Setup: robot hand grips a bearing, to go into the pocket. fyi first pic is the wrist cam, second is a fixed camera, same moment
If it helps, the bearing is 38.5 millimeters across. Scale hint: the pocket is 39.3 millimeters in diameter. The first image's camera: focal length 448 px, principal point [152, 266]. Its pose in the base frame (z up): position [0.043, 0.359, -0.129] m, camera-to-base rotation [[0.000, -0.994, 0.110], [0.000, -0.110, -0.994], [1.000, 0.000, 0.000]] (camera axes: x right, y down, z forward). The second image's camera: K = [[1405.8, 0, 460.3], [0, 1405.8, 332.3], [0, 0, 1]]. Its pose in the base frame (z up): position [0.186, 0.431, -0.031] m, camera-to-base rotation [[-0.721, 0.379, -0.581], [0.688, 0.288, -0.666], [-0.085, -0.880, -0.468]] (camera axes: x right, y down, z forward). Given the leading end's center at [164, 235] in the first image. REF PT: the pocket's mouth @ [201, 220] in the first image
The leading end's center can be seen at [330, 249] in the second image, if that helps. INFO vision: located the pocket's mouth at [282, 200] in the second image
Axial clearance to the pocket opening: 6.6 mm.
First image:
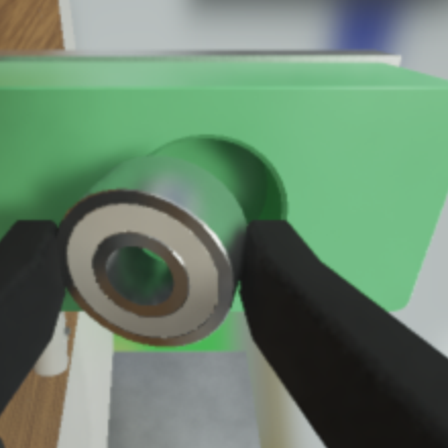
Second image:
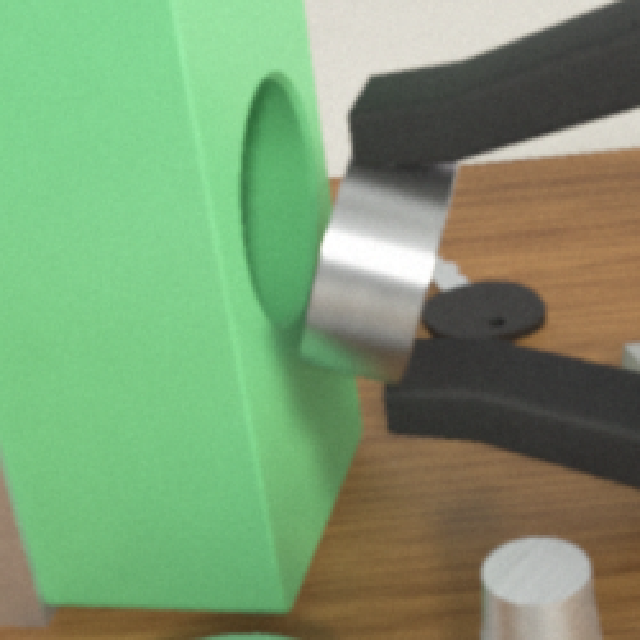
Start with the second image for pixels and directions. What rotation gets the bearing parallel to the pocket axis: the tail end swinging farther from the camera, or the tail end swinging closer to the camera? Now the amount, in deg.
closer, 12 degrees
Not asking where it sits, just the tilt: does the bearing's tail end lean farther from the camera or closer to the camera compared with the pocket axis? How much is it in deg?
farther, 12 degrees
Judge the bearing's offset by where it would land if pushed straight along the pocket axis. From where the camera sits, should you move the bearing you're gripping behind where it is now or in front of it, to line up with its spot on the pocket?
In front
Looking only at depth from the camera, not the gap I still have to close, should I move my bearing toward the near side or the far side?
Toward the near side.
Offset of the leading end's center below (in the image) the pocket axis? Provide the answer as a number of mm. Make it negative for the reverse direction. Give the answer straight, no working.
8.0
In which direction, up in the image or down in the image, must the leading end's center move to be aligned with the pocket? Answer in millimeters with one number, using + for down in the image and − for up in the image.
-8.0
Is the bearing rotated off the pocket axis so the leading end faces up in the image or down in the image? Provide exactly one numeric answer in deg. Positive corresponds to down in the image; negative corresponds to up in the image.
-16
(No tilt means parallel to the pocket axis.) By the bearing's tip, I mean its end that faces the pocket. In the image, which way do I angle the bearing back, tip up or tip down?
Tip down
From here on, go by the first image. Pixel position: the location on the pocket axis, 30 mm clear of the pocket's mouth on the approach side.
[216, 289]
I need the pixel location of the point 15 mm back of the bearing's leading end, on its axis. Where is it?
[142, 271]
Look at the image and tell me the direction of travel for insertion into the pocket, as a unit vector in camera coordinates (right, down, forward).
[0.00, -0.51, 0.86]
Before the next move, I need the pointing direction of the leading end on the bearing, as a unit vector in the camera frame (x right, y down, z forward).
[0.33, -0.55, 0.77]
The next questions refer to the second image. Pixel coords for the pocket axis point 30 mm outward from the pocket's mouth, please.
[463, 197]
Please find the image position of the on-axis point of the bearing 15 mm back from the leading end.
[417, 272]
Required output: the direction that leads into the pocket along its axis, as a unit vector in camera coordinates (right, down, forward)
[-0.98, 0.00, 0.18]
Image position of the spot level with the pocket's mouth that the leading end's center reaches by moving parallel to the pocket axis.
[291, 249]
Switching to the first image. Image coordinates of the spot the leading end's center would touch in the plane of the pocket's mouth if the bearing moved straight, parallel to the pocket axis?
[164, 223]
